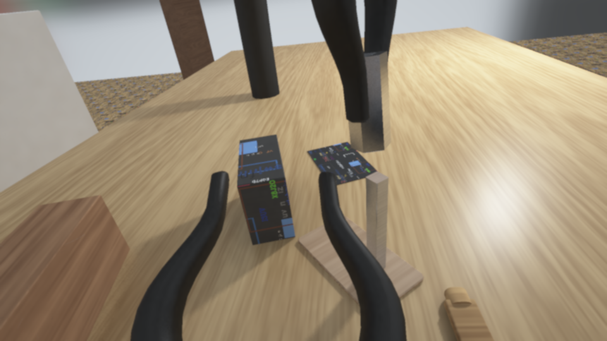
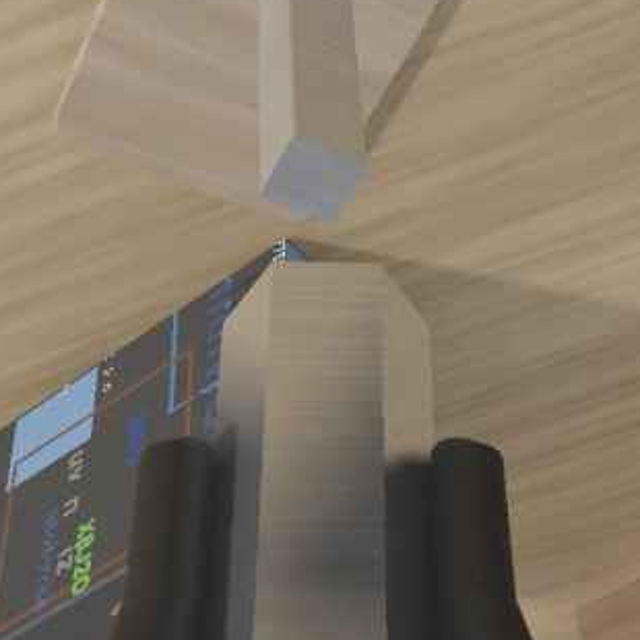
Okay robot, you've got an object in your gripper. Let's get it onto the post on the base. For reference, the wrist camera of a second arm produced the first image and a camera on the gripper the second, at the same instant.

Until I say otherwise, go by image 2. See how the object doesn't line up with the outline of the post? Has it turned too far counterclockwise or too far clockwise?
counterclockwise

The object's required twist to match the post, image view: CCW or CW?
CW

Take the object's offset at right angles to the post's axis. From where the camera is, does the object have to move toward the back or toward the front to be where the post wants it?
front

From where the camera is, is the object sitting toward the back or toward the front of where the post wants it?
back

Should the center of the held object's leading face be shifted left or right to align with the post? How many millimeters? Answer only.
Left, 1 mm

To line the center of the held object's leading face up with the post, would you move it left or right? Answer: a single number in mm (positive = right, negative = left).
-1

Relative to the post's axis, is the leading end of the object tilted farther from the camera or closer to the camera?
Closer

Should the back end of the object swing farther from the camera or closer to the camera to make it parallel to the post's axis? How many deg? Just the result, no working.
Closer, 5°
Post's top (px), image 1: (377, 177)
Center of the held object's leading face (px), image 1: (370, 145)
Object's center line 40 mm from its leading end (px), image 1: (365, 70)
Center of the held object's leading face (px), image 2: (326, 323)
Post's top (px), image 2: (313, 181)
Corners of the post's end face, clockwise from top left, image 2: (293, 134), (369, 164), (332, 224), (258, 196)
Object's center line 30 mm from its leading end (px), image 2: (322, 561)
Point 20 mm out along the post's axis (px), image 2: (319, 297)
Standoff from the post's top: 20 mm
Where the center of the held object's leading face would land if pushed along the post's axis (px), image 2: (320, 204)
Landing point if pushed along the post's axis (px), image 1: (370, 176)

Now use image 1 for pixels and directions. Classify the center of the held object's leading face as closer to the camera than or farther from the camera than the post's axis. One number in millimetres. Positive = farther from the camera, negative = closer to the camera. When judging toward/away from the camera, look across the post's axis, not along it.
0
